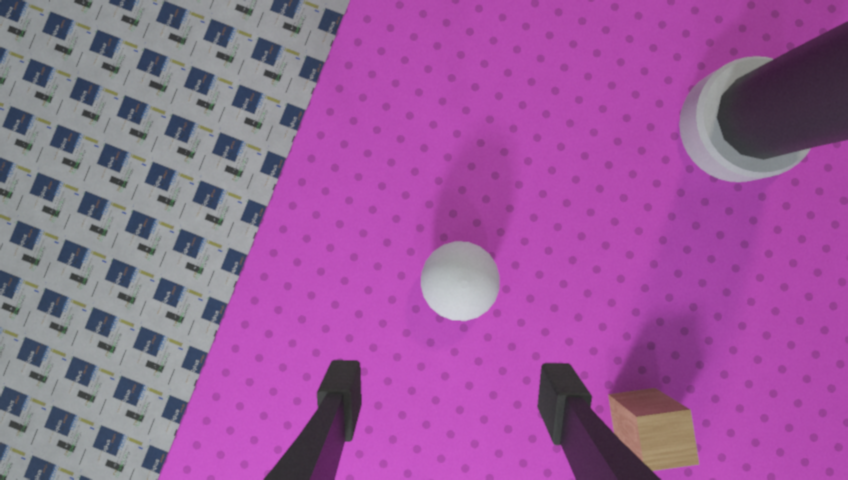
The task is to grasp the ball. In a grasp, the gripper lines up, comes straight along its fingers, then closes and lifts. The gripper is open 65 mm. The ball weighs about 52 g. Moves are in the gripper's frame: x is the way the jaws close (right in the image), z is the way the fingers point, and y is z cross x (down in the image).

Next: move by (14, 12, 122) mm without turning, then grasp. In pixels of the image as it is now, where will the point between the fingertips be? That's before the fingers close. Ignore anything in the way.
(457, 290)

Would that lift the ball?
Yes
